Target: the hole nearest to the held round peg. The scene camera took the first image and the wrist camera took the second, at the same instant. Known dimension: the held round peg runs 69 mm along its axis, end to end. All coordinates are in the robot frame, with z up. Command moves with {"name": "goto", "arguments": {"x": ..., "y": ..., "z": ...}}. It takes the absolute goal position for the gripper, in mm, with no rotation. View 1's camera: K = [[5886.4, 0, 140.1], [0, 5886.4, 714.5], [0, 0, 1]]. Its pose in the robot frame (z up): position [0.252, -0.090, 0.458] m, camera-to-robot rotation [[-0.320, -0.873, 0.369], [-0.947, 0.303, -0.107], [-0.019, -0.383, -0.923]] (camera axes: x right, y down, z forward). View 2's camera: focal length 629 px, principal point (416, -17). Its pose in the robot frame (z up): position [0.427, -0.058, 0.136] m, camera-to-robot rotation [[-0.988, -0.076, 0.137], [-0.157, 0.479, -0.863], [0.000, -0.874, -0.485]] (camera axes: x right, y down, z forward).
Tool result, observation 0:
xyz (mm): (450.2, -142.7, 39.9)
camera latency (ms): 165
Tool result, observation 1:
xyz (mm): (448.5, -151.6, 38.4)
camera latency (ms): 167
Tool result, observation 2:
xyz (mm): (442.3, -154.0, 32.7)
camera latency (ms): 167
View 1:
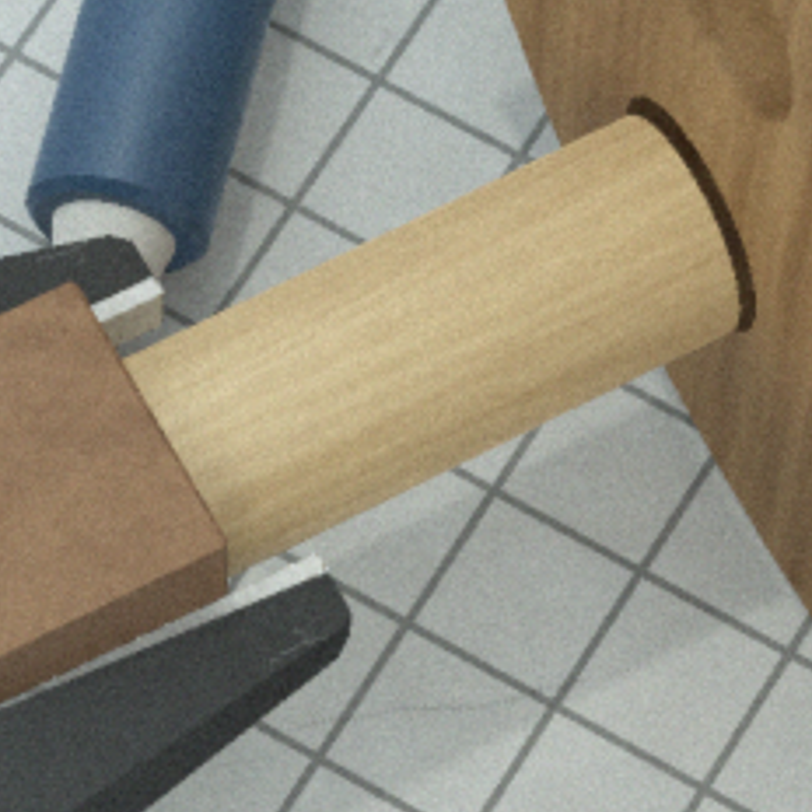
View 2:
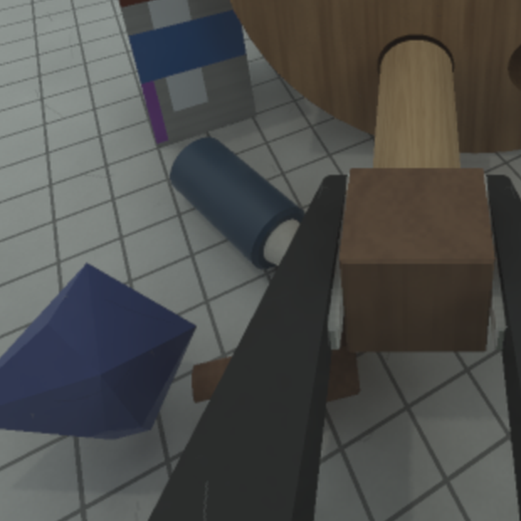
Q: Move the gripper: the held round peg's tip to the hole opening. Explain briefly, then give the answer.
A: Now at (442.3, -154.0, 32.7)
Move by (0.4, -1.1, 0.3)
x: 442.3 + 0.4 = 442.7
y: -154.0 - 1.1 = -155.1
z: 32.7 + 0.3 = 33.0
=> {"name": "goto", "arguments": {"x": 442.7, "y": -155.1, "z": 33.0}}
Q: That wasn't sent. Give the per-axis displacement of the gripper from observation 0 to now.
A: (-7.9, -11.3, -7.2)
